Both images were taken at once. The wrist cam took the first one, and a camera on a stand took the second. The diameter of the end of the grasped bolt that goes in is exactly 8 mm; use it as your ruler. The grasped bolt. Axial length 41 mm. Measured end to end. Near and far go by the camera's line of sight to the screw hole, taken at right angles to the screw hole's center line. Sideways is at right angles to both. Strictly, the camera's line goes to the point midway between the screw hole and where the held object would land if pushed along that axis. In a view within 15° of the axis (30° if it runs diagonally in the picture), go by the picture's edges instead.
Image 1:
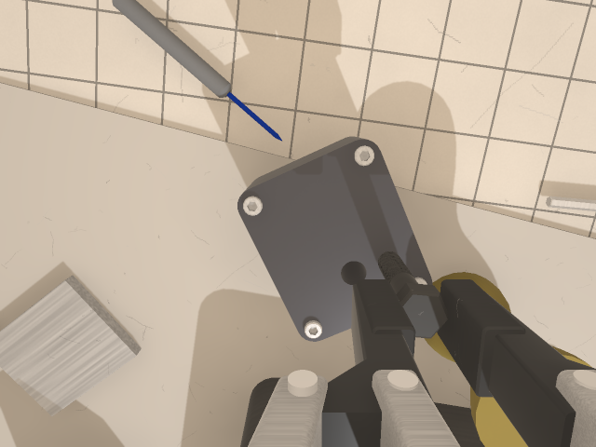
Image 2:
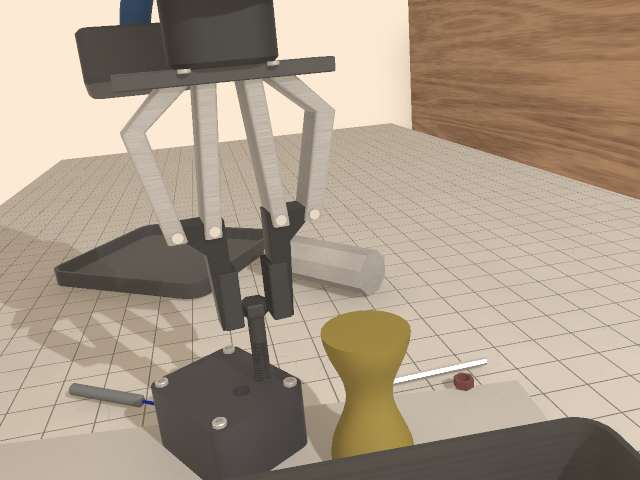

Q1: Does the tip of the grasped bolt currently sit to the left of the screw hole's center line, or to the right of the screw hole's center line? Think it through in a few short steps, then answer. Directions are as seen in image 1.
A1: Tip at [389, 261], screw hole at [353, 273]
Gap along the axis ≈ 1.0 mm
Pushed straight in, it lands at [388, 260]
Its miss has a component of 36.6 px to the right
Scale that way ≈ 2.92 px/mm
Offset = 36.6 / 2.92 = 12.5 mm
So: Right
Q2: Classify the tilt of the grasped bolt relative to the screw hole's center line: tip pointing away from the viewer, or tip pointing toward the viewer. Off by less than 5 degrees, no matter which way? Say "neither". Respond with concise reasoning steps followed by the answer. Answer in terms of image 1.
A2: If it were straight, the grasped bolt would be seen about 22° from end-on
It's seen about 22° from end-on
Its rear end leans 22 - 22 = 0°
So: neither
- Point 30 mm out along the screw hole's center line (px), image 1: [366, 311]
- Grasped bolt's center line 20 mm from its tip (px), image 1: [402, 284]
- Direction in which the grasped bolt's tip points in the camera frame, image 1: [0.00, -0.24, 0.97]
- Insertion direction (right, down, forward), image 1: [0.00, -0.24, 0.97]
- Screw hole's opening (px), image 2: [241, 390]
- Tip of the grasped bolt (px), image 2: [263, 377]
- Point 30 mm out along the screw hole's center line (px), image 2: [232, 333]
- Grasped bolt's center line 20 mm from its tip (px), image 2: [258, 340]
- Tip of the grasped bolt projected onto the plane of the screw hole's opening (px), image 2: [263, 379]
